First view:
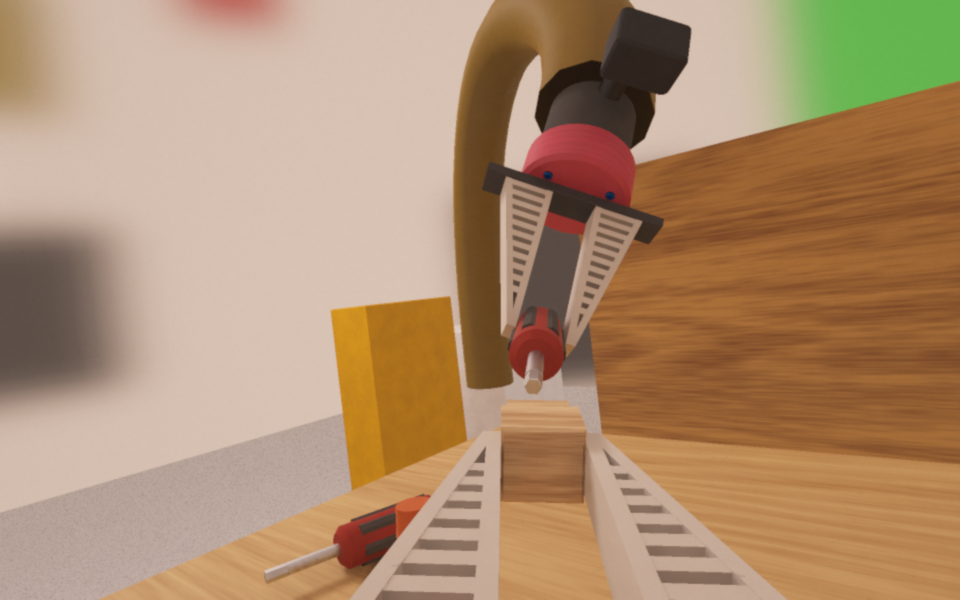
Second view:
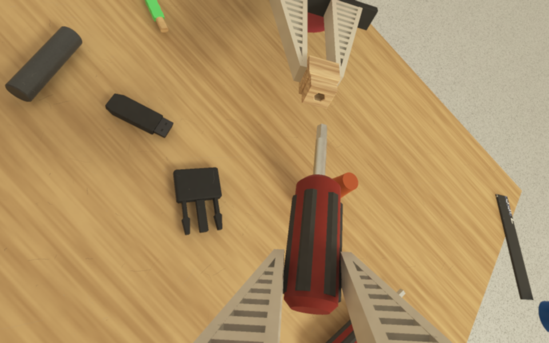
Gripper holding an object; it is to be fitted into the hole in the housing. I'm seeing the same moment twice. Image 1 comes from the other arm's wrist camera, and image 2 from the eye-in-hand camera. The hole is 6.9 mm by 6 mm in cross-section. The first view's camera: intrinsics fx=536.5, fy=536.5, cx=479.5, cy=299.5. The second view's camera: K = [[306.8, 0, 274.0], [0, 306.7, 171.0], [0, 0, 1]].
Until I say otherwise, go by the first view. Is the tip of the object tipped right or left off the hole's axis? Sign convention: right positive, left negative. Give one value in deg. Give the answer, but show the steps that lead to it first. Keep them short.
Tip at (533, 386)
50 mm back along its center line: (536, 348)
If it were straight, that would be at (526, 348)
The difference has a component of 10.1 px right
At about 2.44 px/mm, that's 10.1 / 2.44 = 4.1 mm
Its back end leans asin(4.1 / 50) = 5° that way, so its tip points left
So: -5

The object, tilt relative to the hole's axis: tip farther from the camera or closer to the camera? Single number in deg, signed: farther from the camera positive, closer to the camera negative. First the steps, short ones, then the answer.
Tip at (533, 386)
50 mm back along its center line: (536, 348)
If it were straight, that would be at (526, 348)
The difference has a component of 1.8 px farther from the camera
At about 2.37 px/mm, that's 1.8 / 2.37 = 0.8 mm
Its back end leans asin(0.8 / 50) = 1° that way, so its tip points closer to the camera
So: -1

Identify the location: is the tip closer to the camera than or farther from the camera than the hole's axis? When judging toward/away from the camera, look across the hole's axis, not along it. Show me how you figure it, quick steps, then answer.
The first view: tip at (533, 386), hole at (536, 426)
The second view: tip at (322, 126), hole at (319, 97)
Let g be the gap along the axis, d the offset away from the first view's camera, and s the offset to the right in the first view
s ≈ 0.8 mm
In the first view it looks 12.5 mm out along the axis: 0.38 g - 0.92 d + 0.01 s = 12.5
In the second view it looks 15.6 mm out along the axis: 0.71 g + 0.58 d - 0.39 s = 15.6
Solving: g = 25.1 mm, d = -3.2 mm
So: Closer

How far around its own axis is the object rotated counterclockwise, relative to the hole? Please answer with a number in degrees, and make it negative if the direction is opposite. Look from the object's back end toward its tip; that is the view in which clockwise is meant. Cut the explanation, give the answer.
2
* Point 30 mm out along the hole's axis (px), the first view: (531, 391)
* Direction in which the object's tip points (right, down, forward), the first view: [-0.13, 0.15, -0.98]
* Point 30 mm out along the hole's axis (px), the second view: (320, 137)
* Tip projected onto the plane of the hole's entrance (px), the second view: (321, 93)
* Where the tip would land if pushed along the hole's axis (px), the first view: (537, 415)

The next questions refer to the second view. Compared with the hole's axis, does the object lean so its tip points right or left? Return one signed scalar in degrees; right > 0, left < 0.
4
